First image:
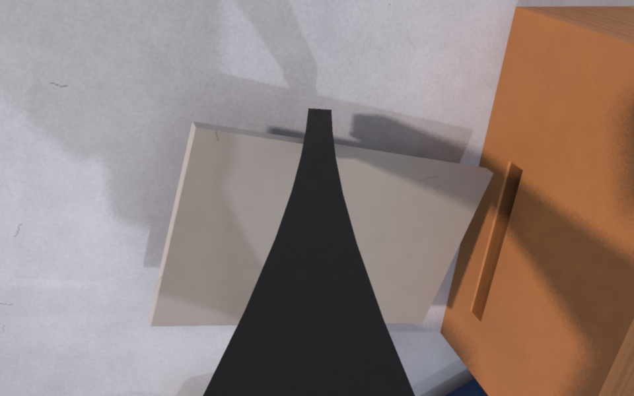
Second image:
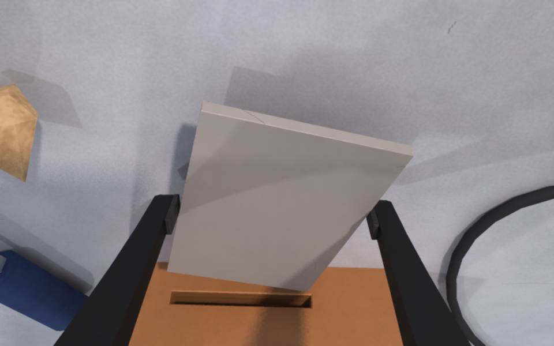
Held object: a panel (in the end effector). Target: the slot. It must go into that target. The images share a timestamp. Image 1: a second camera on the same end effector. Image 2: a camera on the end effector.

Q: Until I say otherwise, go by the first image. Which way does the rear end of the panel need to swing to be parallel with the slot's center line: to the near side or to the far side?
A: far side

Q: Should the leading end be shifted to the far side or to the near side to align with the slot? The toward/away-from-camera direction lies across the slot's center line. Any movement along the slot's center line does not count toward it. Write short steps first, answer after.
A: The first image: leading end at (453, 249), slot at (493, 248)
The second image: leading end at (239, 277), slot at (240, 299)
Let g be the gap along the axis, d the offset away from the first image's camera, and s the offset downward in the first image
s ≈ -1.6 mm
In the first image it looks 12.0 mm out along the axis: 0.81 g + 0.58 d = 12.0
In the second image it looks 0.3 mm across the axis (right is positive): -0.51 d - 0.86 s = 0.3
Solving: g = 13.3 mm, d = 2.1 mm
Answer: near side

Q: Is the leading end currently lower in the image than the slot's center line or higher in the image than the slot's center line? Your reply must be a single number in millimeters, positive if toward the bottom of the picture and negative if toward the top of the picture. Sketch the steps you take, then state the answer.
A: Leading end at (453, 249), slot at (493, 248)
Gap along the axis ≈ 13.2 mm
Pushed straight in, it lands at (488, 243)
Its miss has a component of 5.1 px toward the top of the picture
Scale that way ≈ 3.16 px/mm
Offset = 5.1 / 3.16 = 1.6 mm
Answer: -1.6
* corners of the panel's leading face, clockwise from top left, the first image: (486, 167), (494, 173), (423, 322), (417, 315)
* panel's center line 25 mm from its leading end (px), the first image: (387, 245)
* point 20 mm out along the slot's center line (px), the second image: (238, 275)
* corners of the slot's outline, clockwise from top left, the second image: (171, 290), (311, 294), (311, 307), (169, 303)
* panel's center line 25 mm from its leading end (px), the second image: (254, 247)
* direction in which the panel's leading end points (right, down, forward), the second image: [-0.27, 0.59, 0.76]
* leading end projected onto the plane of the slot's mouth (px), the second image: (240, 292)

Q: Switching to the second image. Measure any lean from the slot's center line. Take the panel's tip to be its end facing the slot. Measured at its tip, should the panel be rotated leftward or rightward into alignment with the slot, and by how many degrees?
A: Rightward, 14°

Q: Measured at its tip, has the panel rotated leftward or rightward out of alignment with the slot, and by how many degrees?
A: Leftward, 14°
